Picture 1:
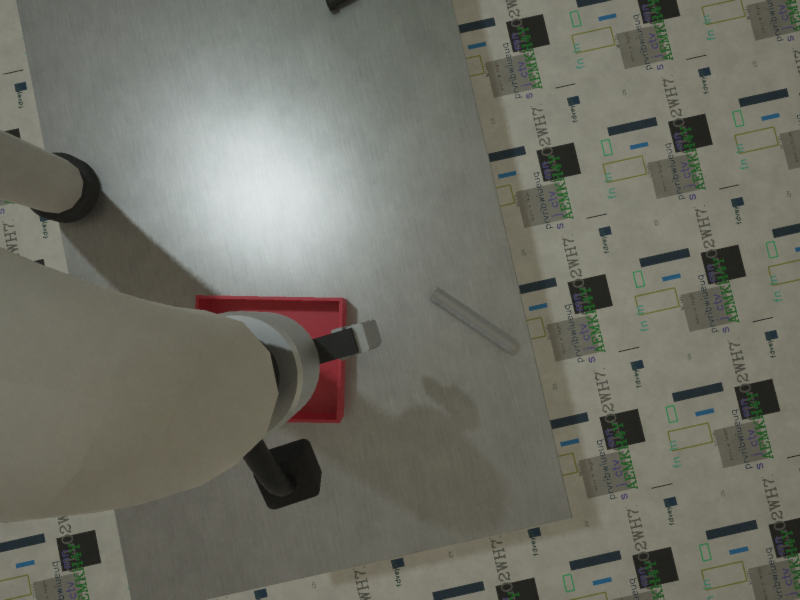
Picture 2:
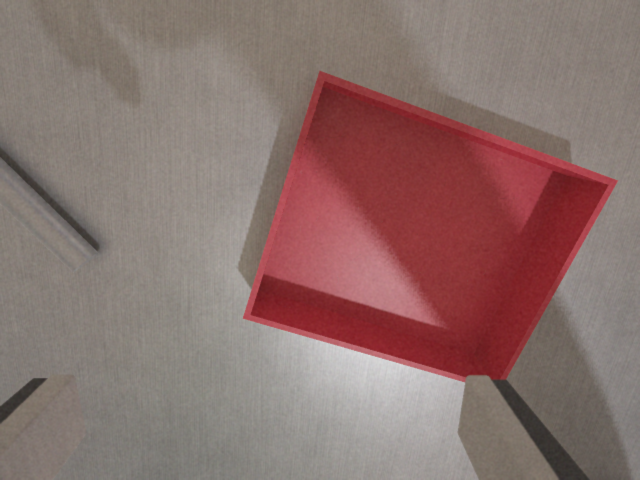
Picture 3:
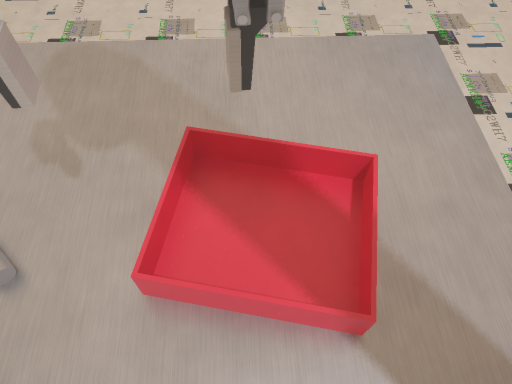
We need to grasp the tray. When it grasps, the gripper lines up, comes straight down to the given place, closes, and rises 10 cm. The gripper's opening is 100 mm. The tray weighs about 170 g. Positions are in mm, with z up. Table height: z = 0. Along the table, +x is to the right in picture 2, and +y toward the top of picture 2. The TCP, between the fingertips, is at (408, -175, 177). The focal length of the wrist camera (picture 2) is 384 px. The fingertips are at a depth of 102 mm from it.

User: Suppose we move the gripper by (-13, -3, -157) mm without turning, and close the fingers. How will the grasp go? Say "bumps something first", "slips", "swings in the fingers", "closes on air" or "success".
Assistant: success

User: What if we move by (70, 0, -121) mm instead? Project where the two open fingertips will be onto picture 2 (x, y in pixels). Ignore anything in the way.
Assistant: (329, 251) and (504, 253)

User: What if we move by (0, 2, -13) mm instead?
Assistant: (106, 366) and (445, 368)
